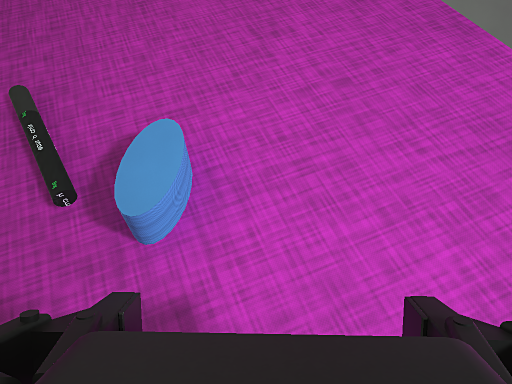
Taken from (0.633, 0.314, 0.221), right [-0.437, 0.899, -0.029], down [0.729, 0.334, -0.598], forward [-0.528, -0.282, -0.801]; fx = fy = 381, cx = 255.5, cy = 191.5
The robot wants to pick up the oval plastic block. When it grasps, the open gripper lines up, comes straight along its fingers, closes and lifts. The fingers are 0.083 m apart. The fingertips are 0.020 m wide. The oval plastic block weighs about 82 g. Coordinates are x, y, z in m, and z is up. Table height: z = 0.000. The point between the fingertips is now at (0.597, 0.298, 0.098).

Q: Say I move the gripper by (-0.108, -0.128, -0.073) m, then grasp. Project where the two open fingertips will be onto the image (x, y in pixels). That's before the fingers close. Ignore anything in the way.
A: (113, 141) and (228, 141)

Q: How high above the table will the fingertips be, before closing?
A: 0.025 m

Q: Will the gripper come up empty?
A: No.
